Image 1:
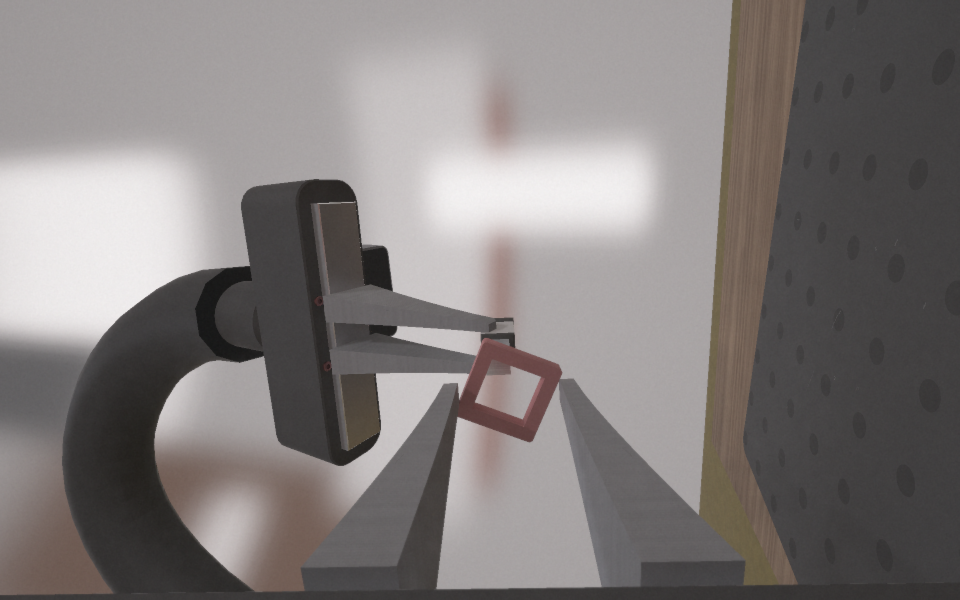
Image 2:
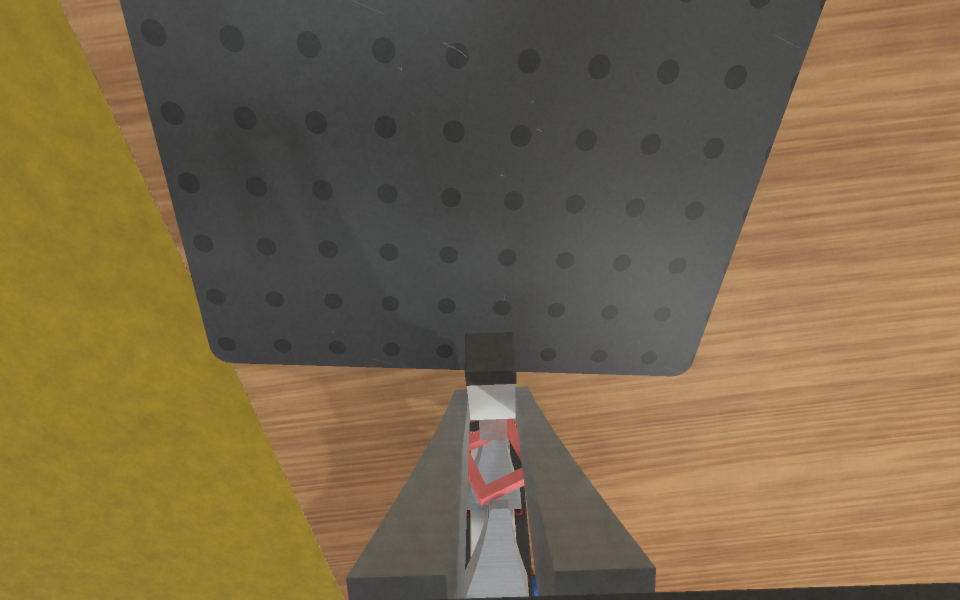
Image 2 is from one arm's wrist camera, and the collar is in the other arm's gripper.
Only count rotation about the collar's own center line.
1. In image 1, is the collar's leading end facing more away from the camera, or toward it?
Away

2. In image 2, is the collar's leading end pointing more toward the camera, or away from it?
Toward

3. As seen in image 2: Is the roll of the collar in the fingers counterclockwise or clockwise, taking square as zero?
Counterclockwise

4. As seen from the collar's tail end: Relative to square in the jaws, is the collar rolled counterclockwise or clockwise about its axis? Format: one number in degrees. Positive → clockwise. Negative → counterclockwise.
24

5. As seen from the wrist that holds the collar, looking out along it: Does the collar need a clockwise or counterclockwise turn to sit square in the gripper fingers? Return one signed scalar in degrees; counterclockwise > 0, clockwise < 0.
24

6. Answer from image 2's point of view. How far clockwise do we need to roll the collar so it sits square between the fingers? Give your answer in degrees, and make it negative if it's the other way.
24
